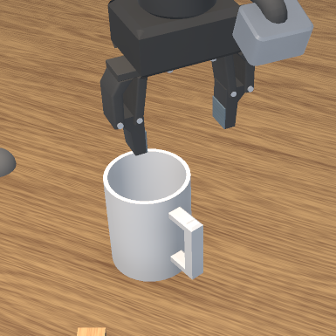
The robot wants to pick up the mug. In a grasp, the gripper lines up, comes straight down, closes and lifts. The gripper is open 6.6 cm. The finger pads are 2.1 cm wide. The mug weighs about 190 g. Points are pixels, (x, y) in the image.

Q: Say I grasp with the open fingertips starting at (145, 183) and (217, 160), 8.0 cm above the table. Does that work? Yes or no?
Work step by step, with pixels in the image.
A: Way in: clear.
The fingers overlap it by 0.7 cm from their tips.
Width at the pads: 0.5 cm
Once gripped, the pads press on it about 10° from head-on.
Weight: about 190 g
Center of mass: (154, 224), 3.2 cm horizontally from the middle of where it's gripped
The pads can hold that.
Answer: Yes
